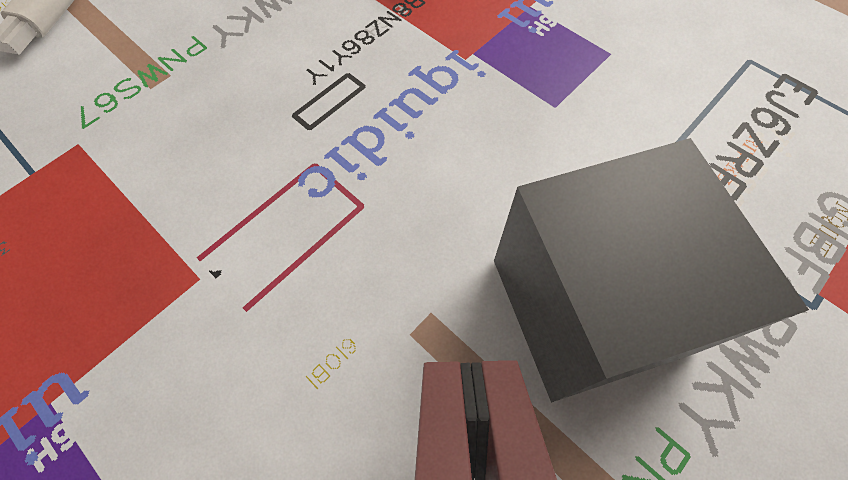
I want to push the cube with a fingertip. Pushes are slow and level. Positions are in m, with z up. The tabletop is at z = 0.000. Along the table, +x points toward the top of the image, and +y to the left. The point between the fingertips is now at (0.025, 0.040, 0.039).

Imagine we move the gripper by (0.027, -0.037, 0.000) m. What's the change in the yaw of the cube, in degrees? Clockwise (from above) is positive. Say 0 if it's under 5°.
0

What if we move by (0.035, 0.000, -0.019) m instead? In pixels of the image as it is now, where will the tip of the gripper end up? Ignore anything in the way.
(460, 287)
